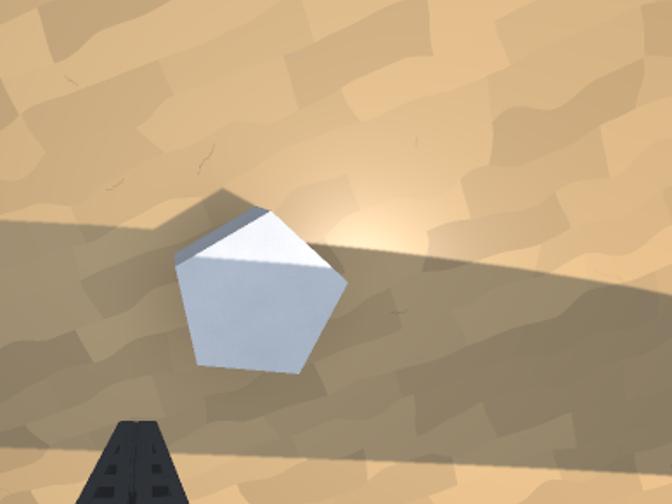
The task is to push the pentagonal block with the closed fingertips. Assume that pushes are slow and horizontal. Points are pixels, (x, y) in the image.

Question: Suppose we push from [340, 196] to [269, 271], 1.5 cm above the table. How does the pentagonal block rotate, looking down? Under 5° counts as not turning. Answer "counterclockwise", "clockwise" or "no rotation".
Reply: no rotation
